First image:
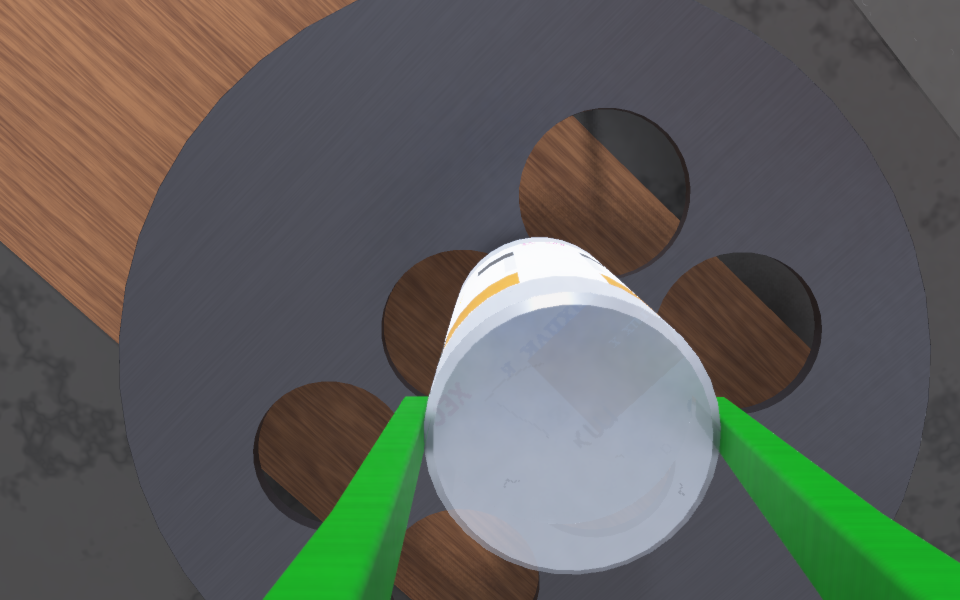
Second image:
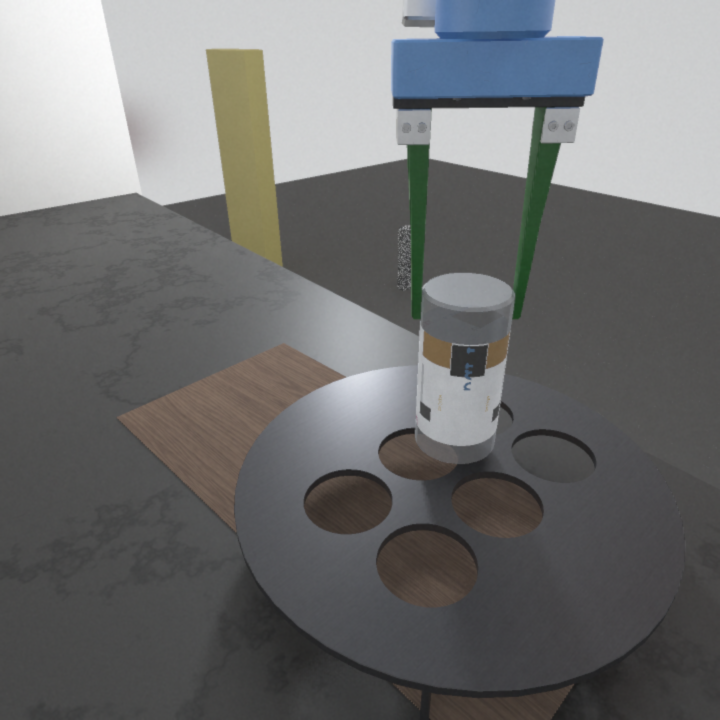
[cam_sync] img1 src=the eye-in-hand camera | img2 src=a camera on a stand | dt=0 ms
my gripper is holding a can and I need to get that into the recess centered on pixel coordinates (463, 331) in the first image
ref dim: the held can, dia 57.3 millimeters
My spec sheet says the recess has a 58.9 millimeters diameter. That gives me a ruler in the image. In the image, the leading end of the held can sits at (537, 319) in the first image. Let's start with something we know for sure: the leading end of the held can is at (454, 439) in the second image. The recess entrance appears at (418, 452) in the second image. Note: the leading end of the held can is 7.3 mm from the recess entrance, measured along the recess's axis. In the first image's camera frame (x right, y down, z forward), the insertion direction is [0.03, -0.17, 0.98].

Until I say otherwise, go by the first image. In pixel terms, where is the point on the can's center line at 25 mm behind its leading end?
(542, 335)
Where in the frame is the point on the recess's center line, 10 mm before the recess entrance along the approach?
(461, 337)
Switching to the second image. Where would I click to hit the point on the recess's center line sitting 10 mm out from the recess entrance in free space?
(418, 441)
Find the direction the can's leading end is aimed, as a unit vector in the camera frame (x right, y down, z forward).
[0.01, 0.86, 0.51]
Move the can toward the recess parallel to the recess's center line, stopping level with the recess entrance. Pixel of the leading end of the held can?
(453, 447)
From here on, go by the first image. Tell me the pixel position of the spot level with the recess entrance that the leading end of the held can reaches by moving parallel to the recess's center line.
(536, 315)
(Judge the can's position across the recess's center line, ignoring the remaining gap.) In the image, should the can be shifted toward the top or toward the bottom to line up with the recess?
Toward the bottom
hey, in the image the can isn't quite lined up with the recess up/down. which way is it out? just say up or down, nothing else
up
